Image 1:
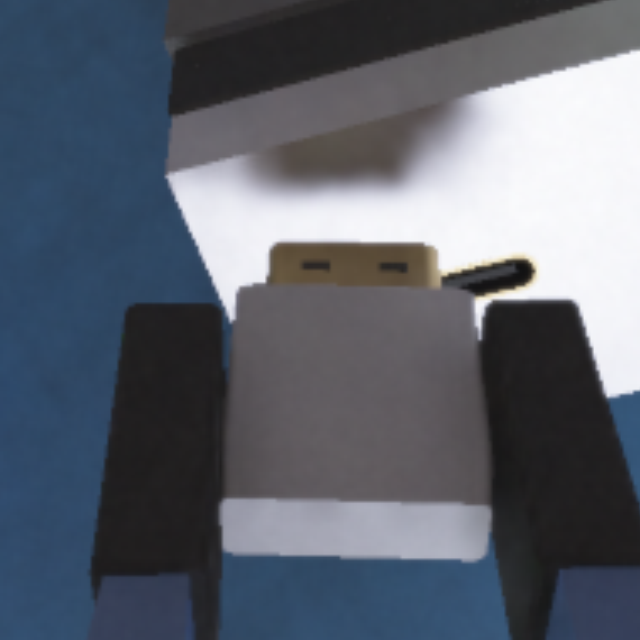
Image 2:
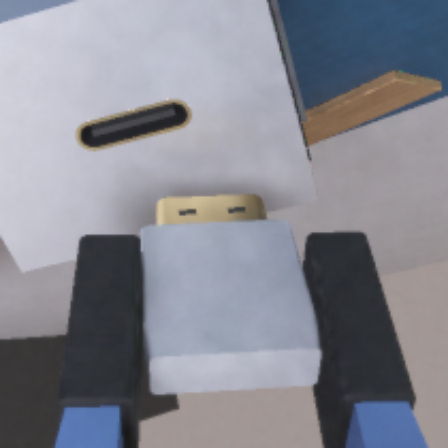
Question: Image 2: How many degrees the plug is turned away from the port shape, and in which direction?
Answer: 17° clockwise
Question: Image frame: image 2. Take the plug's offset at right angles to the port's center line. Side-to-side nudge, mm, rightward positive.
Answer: -13.2 mm
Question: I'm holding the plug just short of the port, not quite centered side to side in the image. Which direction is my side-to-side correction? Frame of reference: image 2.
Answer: Leftward.
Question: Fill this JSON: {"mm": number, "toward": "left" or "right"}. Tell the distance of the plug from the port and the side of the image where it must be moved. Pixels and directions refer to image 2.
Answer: {"mm": 13.2, "toward": "left"}
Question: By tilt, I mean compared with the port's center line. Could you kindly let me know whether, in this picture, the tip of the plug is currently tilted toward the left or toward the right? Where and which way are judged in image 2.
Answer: The tip is tilted toward the left.
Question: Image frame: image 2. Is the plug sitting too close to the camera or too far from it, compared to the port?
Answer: Too far
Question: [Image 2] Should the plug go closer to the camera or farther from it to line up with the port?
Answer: Closer
